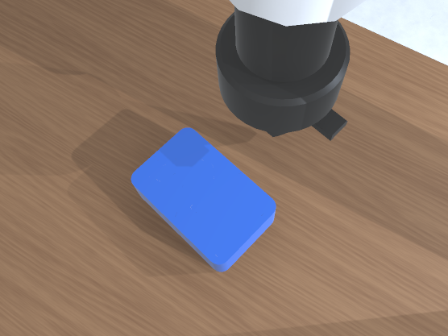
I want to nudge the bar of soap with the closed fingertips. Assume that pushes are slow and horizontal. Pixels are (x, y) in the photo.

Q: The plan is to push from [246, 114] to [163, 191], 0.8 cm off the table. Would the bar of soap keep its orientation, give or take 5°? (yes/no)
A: no
